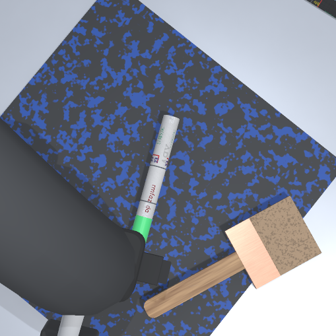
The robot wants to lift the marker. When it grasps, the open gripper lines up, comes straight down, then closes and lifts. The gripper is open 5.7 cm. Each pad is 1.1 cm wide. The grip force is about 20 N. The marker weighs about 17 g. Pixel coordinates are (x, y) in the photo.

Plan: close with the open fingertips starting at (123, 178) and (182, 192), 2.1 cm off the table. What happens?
The fingers miss it, and close on air.
